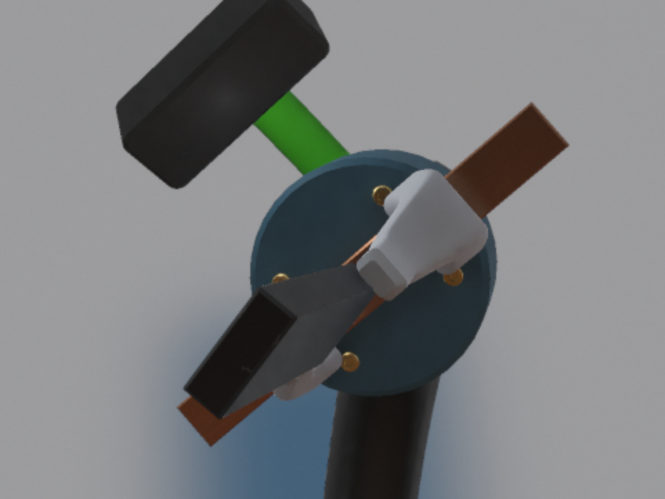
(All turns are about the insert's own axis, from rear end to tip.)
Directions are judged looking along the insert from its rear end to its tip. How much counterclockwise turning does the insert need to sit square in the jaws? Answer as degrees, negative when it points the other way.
+12
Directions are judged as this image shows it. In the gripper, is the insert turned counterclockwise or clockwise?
counterclockwise
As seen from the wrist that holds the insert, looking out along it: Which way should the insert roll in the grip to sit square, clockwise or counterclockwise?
counterclockwise
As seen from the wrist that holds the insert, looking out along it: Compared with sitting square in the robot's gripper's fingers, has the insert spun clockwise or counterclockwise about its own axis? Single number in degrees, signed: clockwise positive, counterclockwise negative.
+12
